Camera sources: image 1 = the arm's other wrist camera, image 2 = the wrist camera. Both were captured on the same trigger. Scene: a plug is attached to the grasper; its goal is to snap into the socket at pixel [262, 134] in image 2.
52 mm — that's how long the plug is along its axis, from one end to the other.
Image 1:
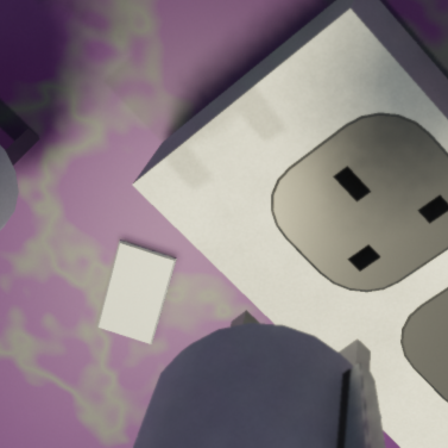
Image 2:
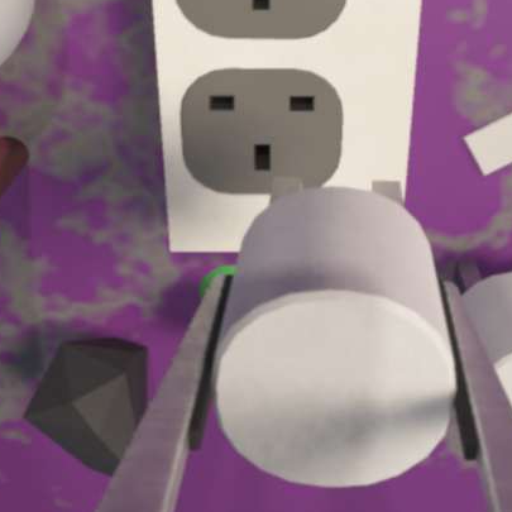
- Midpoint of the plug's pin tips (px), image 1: (279, 351)
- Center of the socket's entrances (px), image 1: (373, 206)
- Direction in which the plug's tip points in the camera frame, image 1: [0.00, -0.36, 0.93]
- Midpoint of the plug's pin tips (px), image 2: (335, 221)
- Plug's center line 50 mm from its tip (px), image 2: (332, 389)
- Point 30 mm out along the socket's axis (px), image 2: (258, 190)
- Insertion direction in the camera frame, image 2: [-0.05, -0.39, 0.92]
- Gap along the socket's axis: 40.5 mm
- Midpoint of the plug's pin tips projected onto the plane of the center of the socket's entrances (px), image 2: (326, 139)
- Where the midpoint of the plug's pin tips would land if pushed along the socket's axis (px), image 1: (311, 241)

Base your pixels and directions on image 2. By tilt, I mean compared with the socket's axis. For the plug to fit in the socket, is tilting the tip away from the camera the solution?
No

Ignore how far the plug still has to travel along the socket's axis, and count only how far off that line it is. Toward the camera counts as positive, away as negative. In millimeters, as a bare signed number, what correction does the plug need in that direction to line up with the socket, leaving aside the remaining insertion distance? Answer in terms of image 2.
2.3

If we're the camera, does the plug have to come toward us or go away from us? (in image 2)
toward us

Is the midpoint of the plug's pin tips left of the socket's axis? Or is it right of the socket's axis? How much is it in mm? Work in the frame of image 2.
Right, 18.1 mm

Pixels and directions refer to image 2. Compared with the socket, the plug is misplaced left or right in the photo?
Right

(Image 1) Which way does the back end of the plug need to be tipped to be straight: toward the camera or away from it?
The back end needs to be tipped away from the camera.

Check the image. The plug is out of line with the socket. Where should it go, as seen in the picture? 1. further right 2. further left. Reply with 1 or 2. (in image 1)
1

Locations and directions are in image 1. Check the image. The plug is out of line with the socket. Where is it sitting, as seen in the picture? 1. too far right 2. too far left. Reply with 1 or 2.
2
